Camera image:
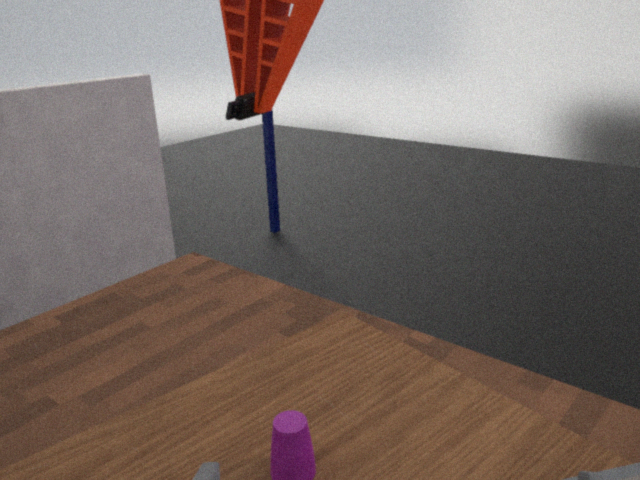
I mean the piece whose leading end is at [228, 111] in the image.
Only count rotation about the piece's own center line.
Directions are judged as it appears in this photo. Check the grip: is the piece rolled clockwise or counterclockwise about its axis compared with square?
clockwise
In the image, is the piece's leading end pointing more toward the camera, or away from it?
toward
